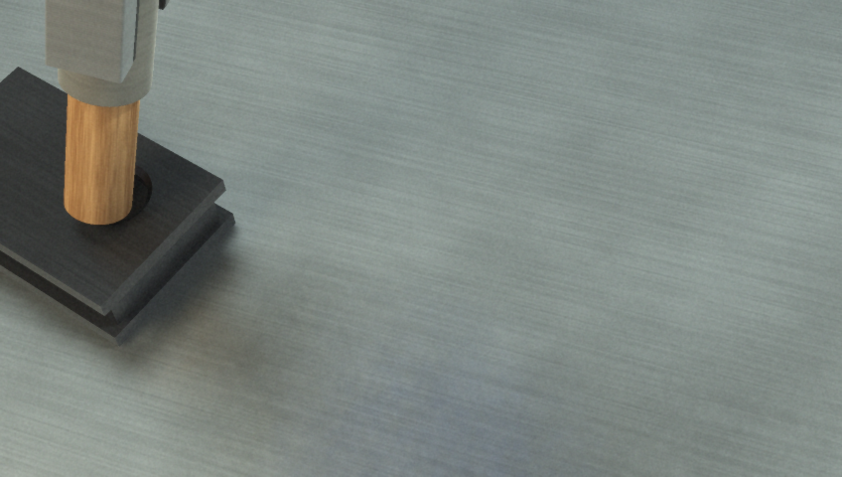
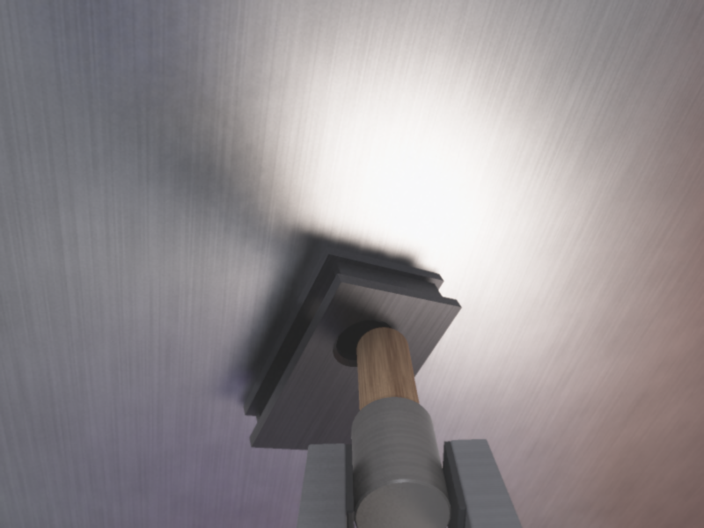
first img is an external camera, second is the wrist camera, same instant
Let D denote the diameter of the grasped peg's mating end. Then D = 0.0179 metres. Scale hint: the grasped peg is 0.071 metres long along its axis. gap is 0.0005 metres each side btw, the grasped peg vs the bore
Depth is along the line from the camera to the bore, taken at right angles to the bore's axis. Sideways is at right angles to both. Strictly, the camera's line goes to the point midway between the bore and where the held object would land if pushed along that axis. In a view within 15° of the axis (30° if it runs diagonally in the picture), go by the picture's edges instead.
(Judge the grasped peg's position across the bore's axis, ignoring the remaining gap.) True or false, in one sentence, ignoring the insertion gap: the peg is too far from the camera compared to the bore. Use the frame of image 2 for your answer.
True, it is too far from the camera.

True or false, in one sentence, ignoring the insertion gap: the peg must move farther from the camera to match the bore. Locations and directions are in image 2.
False, it must not move farther from the camera.

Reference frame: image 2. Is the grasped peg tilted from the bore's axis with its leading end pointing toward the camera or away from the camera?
Away

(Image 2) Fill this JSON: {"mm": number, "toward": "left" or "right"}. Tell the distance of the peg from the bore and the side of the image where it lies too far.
{"mm": 5, "toward": "right"}

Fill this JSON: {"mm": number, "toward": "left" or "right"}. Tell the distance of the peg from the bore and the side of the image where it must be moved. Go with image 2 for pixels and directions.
{"mm": 5, "toward": "left"}

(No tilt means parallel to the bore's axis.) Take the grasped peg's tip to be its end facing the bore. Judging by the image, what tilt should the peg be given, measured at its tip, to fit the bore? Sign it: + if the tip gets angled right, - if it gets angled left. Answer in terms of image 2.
-10°
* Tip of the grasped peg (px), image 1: (98, 202)
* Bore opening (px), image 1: (111, 193)
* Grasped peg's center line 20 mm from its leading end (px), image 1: (101, 143)
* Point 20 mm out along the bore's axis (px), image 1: (93, 146)
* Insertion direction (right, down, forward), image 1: [0.07, 0.59, 0.81]
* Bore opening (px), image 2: (363, 344)
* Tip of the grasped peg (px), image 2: (382, 349)
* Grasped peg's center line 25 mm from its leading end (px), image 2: (388, 395)
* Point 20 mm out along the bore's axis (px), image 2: (382, 387)
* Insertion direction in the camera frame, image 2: [-0.29, -0.59, 0.76]
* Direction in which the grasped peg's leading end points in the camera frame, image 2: [-0.02, -0.43, 0.90]
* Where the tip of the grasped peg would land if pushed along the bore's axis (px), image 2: (379, 343)
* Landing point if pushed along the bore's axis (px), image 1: (101, 209)
